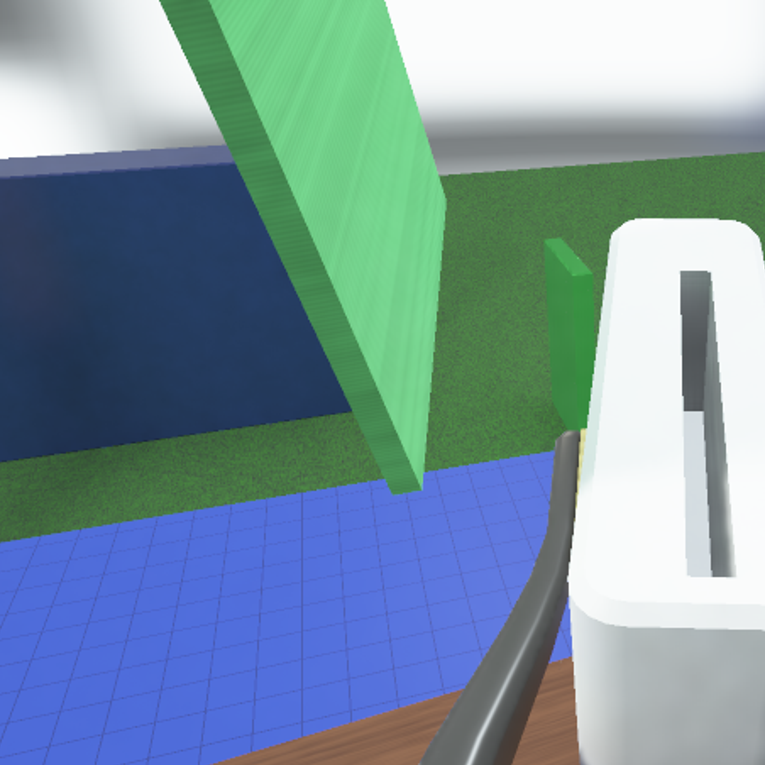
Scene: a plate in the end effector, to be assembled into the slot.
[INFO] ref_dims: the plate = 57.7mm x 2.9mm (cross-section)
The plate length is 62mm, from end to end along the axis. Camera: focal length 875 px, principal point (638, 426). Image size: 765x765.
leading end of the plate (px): (425, 319)
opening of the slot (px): (701, 388)
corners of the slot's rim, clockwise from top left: (679, 270), (711, 271), (736, 577), (686, 576)
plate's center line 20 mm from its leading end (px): (369, 165)
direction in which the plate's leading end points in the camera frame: [0.13, 0.72, 0.68]
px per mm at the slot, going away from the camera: 5.0
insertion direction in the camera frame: [0.00, 0.80, 0.60]
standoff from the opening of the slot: 4.4 mm
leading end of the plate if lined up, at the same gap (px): (703, 356)
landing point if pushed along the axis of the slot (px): (430, 350)
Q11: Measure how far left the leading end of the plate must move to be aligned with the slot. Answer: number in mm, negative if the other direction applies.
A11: -31.9
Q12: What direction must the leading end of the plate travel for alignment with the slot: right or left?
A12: right
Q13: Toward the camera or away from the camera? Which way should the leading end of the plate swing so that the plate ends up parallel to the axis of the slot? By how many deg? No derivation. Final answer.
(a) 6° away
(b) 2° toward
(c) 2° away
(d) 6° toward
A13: d
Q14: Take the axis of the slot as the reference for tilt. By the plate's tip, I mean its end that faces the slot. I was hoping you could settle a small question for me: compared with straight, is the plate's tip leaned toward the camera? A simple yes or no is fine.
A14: No
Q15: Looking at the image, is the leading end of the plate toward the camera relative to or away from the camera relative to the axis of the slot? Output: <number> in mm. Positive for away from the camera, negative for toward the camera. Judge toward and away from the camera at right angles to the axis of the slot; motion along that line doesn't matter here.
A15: 11.2
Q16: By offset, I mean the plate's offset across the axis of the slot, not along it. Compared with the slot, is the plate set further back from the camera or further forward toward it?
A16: Further back
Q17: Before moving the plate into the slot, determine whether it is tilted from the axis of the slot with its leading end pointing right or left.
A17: right
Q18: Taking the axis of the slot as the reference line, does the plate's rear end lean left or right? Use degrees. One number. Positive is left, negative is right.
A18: 8
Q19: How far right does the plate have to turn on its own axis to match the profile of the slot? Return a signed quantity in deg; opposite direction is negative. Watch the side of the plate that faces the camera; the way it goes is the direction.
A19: -8
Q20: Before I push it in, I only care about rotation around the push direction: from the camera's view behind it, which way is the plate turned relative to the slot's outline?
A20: Counterclockwise
